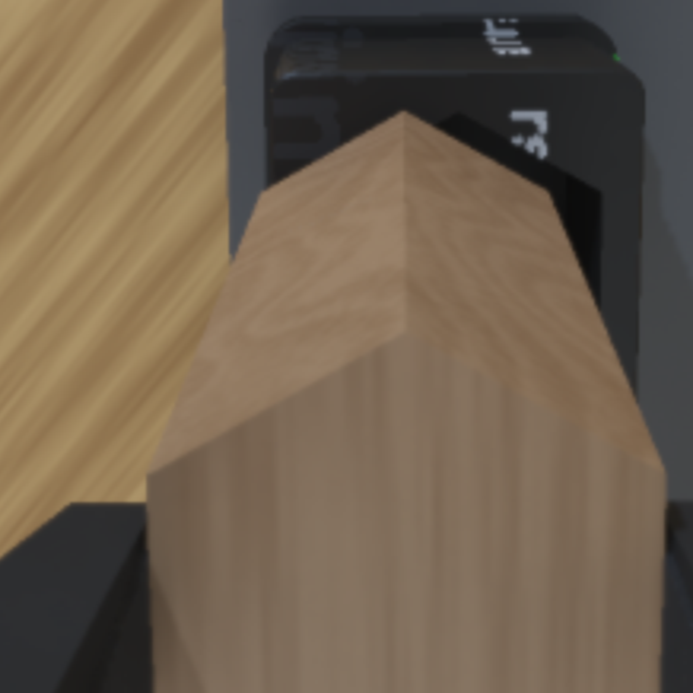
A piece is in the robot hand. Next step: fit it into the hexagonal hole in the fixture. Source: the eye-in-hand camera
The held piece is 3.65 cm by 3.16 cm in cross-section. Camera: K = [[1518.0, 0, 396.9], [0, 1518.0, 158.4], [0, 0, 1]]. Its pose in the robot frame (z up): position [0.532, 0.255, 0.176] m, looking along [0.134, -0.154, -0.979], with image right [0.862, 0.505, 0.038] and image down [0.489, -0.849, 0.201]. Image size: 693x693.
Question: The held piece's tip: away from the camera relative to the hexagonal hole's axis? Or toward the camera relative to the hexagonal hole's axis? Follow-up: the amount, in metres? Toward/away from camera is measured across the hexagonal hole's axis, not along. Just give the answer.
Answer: Toward, 0.0023 m
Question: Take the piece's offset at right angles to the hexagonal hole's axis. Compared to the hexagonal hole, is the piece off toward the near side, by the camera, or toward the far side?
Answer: Toward the near side, 2.3 mm.
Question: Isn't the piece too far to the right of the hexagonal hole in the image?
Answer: No
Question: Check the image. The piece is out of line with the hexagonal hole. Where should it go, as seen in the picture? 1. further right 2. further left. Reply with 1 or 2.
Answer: 1
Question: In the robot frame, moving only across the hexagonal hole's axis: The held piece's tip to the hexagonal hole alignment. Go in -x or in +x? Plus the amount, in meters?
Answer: +x, 0.0058 m
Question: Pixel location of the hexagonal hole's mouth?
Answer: x=457, y=275
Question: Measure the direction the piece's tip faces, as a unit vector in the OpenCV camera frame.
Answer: [0.00, -0.20, 0.98]
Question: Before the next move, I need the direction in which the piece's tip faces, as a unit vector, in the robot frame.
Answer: [0.04, 0.02, -1.00]
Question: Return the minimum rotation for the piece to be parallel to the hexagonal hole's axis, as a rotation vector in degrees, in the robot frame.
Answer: [-1, 2, 0]
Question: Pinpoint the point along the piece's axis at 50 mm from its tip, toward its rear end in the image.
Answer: x=405, y=446
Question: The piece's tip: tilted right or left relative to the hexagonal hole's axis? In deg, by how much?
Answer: Right, 2 degrees
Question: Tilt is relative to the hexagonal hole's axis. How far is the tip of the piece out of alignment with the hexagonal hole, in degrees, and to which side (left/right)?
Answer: 2 degrees, right
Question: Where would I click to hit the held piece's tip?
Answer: x=404, y=272
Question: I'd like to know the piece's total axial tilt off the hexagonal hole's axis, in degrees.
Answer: 2 degrees
